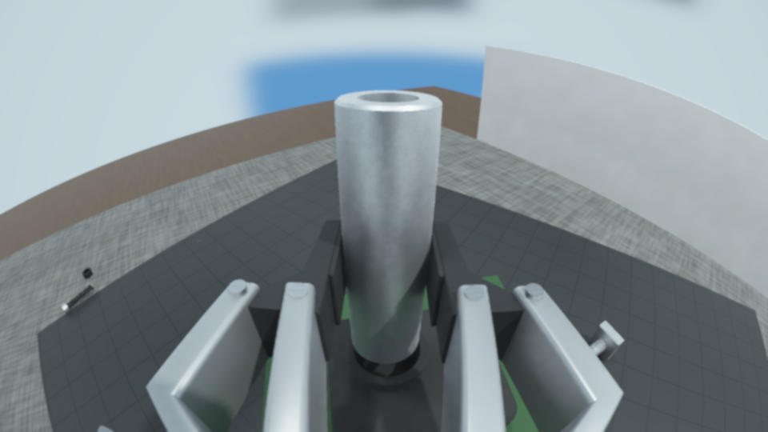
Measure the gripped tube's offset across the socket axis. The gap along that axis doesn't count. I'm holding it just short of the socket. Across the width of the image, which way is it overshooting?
To the left.
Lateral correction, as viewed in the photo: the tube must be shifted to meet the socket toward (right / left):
Right
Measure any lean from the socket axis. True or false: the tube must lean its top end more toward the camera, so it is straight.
True
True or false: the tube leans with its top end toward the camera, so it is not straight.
False
